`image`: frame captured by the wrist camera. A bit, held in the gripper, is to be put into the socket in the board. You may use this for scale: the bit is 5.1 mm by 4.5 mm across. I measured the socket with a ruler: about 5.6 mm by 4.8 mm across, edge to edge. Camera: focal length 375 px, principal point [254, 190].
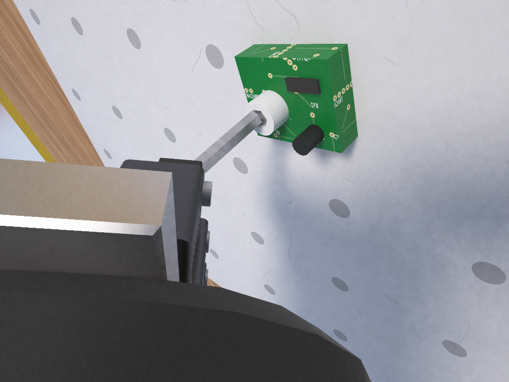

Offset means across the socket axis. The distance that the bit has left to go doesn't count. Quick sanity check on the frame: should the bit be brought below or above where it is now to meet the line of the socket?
Below
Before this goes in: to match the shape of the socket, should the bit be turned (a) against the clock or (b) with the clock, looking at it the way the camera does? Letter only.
a
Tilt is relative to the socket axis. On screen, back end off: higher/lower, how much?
Lower, 3°
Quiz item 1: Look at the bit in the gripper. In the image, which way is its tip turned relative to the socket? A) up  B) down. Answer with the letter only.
A
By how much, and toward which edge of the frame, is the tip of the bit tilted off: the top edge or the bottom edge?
3° toward the top edge
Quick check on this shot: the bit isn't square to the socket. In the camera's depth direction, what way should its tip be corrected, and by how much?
Away from the camera, 2°
